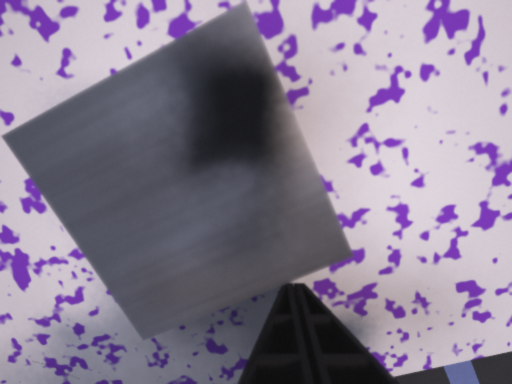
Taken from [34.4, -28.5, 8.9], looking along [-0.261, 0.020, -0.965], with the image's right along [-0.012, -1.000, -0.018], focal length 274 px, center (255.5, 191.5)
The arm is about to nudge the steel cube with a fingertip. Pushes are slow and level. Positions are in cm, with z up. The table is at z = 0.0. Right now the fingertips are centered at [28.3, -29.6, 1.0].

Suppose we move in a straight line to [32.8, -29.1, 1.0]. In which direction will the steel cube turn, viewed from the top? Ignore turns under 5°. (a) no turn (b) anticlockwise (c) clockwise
b

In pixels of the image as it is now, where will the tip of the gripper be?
[280, 173]

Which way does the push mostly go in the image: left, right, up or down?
up

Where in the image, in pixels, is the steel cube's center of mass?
[209, 173]

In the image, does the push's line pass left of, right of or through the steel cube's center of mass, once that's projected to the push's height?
Right of it

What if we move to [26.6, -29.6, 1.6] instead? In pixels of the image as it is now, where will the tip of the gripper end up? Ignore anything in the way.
[294, 362]
